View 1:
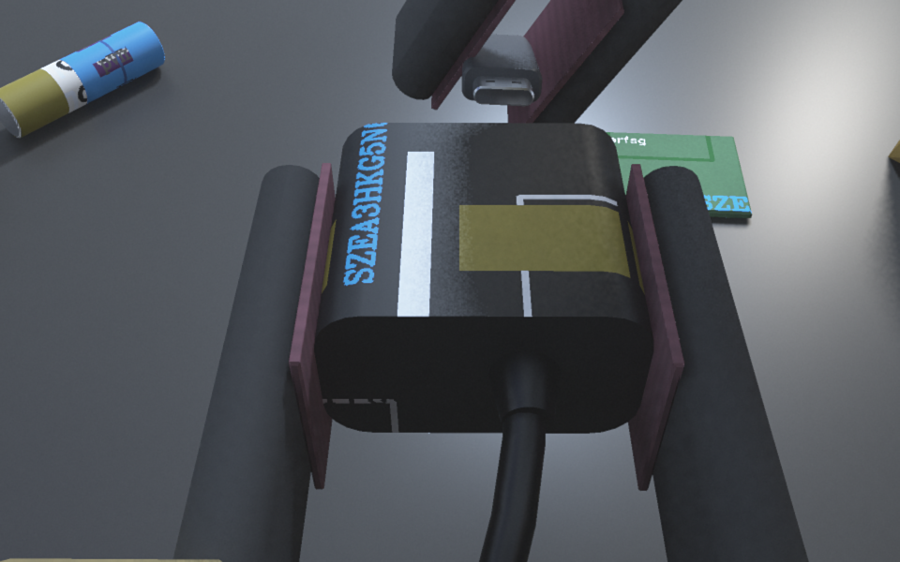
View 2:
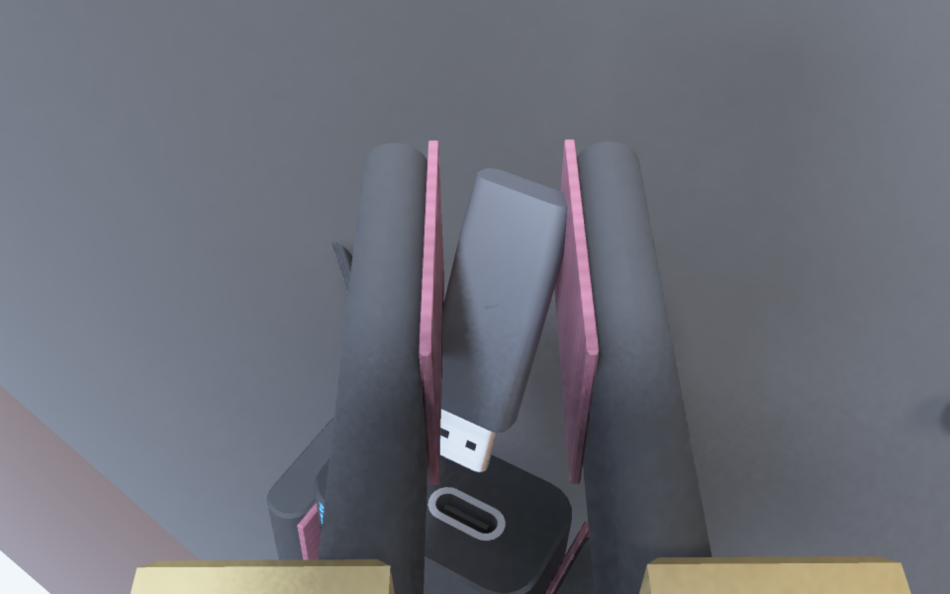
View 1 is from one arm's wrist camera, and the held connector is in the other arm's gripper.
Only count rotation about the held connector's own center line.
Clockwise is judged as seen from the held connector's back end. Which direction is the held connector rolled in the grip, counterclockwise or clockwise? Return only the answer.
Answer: clockwise
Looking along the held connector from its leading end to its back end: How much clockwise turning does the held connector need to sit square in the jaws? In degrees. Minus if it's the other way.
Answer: 25
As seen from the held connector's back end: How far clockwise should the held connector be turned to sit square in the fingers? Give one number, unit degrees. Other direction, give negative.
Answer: -25
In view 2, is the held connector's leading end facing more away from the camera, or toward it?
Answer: away
